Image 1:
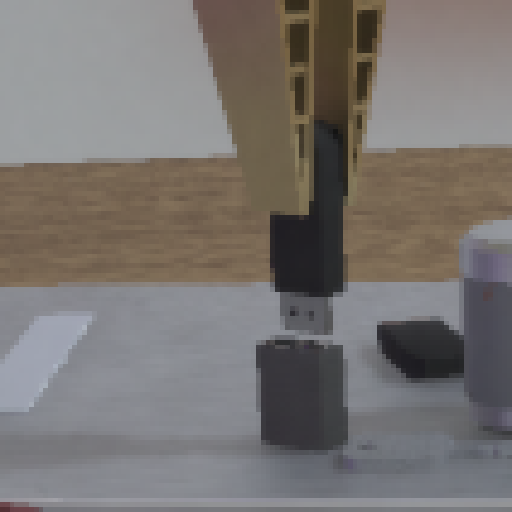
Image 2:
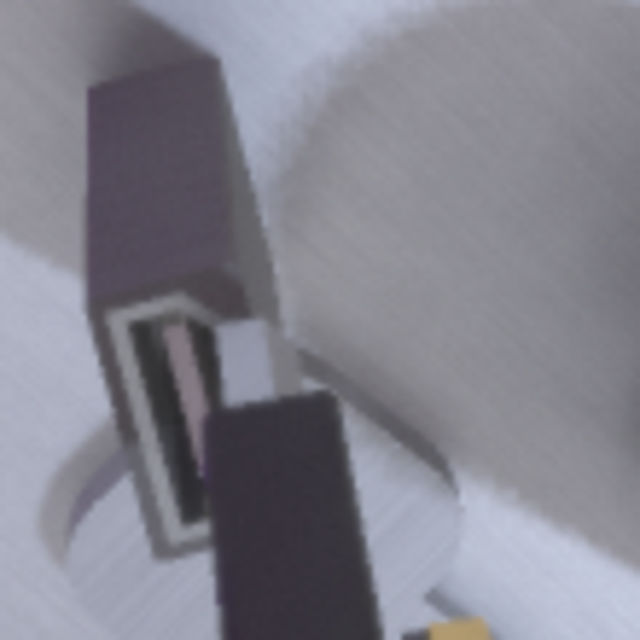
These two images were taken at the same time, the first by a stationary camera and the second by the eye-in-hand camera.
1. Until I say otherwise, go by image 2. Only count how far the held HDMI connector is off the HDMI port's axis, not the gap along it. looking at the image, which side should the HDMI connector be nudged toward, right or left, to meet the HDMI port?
left

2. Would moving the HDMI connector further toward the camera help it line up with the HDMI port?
No

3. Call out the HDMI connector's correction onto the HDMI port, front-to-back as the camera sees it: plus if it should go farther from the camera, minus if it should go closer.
+1 mm

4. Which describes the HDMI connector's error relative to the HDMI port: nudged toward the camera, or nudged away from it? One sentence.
It's nudged toward the camera.

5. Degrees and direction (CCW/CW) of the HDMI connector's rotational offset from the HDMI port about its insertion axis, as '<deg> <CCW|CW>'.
8 CW

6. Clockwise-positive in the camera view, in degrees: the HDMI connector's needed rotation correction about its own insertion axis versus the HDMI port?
-8°

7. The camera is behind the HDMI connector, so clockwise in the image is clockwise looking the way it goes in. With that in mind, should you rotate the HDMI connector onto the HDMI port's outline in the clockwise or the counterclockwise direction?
Rotate it in the counterclockwise direction.

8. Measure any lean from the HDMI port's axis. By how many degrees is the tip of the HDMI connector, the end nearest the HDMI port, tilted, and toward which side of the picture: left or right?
2° to the left
